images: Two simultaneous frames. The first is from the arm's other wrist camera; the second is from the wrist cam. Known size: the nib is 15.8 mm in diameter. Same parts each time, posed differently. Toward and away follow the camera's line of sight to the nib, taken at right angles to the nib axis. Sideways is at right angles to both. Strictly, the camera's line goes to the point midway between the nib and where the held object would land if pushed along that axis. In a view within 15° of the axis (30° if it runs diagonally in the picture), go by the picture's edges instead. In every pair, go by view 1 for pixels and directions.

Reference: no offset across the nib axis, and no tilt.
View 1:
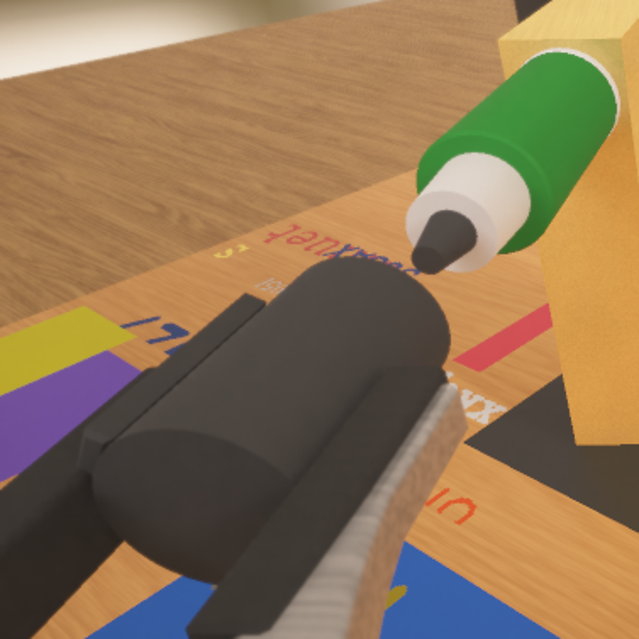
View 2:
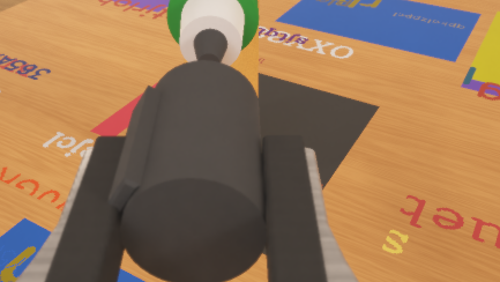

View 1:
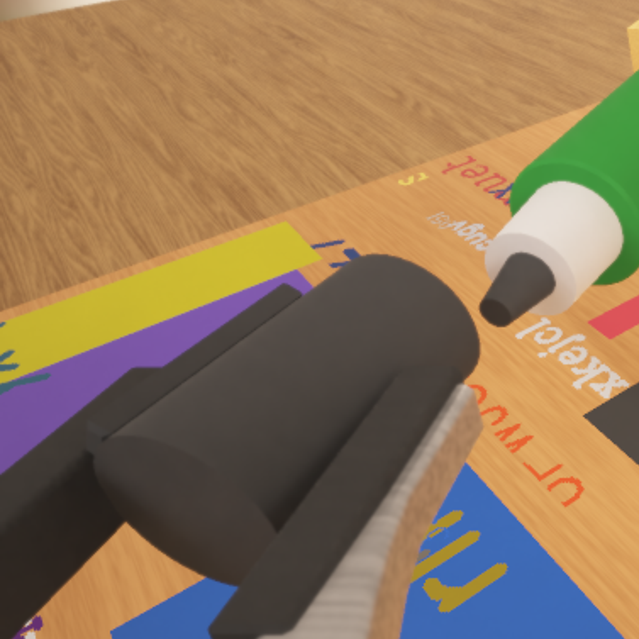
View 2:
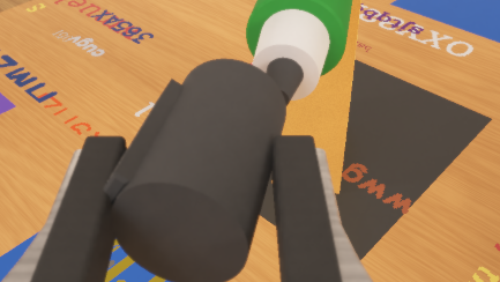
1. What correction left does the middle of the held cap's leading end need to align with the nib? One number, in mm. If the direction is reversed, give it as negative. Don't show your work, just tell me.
-7.0
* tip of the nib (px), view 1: (495, 313)
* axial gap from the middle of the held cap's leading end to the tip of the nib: 7.0 mm

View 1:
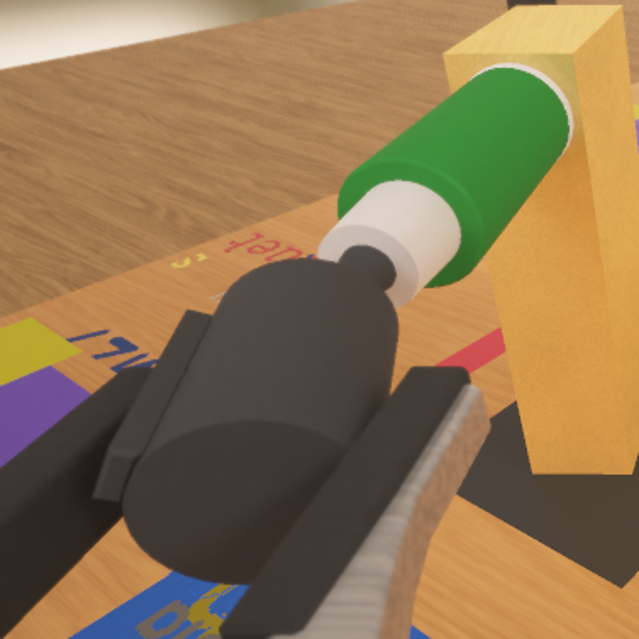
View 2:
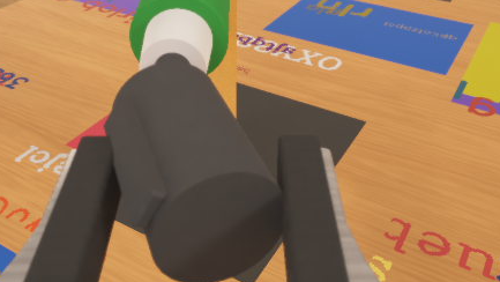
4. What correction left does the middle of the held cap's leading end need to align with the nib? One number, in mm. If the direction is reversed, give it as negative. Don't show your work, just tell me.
0.0
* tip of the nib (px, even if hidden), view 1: (335, 302)
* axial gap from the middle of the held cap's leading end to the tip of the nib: 6.3 mm

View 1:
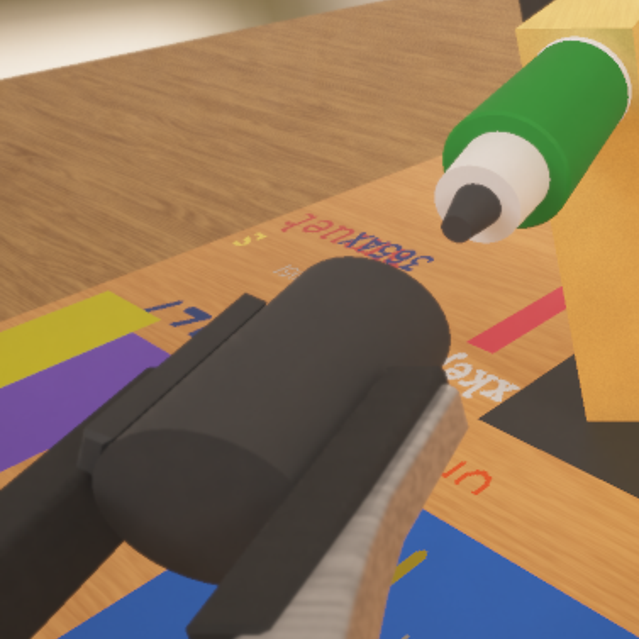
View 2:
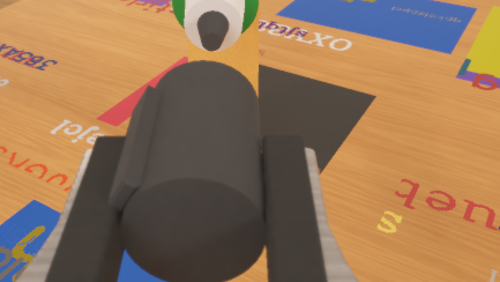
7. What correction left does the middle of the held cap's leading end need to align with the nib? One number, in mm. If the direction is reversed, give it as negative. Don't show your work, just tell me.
-0.1
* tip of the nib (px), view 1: (456, 229)
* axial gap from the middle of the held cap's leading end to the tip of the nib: 27.4 mm

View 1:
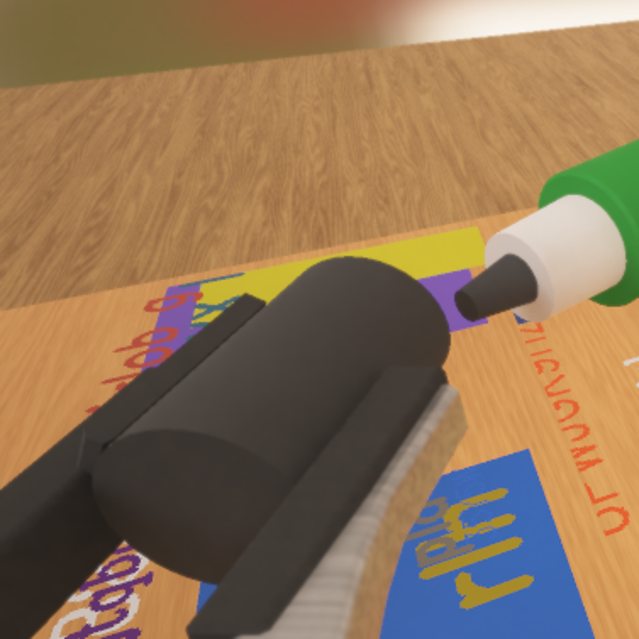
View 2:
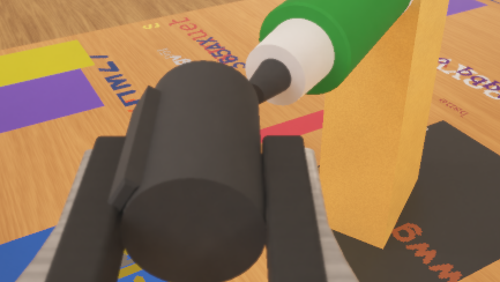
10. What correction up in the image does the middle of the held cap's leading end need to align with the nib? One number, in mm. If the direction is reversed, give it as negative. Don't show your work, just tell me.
-3.5
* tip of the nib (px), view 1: (466, 306)
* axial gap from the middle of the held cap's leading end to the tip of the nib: 10.6 mm
